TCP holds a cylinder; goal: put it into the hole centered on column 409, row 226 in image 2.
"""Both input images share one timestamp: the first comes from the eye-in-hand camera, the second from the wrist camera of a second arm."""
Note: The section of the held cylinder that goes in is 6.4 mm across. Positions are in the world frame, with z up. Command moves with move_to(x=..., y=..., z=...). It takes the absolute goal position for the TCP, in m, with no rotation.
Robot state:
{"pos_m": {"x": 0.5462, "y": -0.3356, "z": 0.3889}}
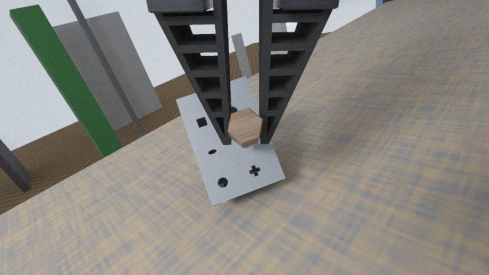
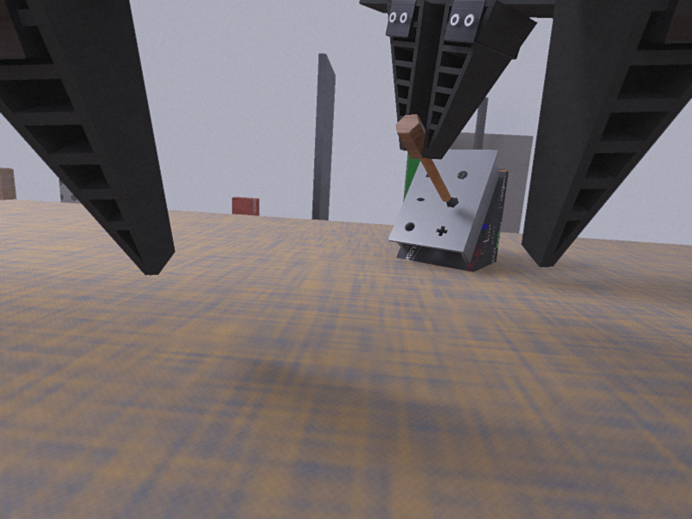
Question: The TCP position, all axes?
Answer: {"x": 0.5462, "y": -0.3356, "z": 0.3889}
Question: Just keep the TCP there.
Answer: move_to(x=0.5462, y=-0.3356, z=0.3889)
